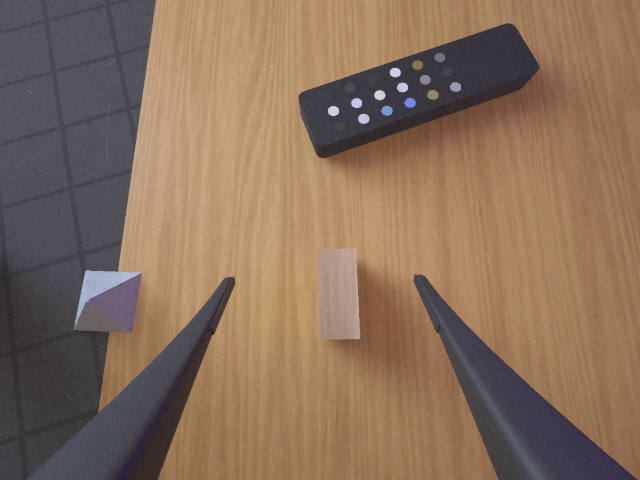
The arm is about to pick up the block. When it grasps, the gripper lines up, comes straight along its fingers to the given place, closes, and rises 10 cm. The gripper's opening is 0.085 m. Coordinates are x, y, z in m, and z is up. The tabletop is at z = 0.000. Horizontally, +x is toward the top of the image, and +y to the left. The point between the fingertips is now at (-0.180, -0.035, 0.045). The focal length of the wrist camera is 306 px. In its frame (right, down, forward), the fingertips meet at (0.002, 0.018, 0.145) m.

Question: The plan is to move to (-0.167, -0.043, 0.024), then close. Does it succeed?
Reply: Yes

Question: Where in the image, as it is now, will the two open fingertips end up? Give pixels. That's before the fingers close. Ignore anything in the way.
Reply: (262, 259) and (416, 257)

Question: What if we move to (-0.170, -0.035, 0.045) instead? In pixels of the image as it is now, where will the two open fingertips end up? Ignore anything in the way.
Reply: (236, 258) and (412, 256)

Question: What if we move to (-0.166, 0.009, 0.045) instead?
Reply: (148, 251) and (322, 249)
